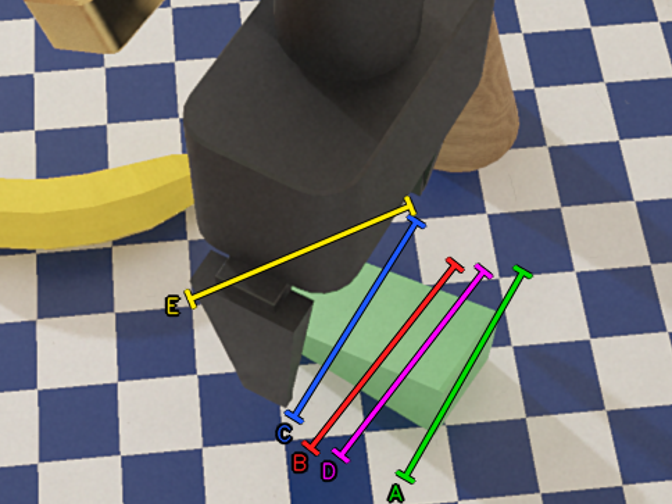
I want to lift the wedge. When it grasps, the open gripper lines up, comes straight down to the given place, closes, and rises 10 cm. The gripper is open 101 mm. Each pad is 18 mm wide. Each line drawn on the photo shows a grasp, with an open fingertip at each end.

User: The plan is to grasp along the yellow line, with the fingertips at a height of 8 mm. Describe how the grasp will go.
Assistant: It slips out of the fingers as they lift.
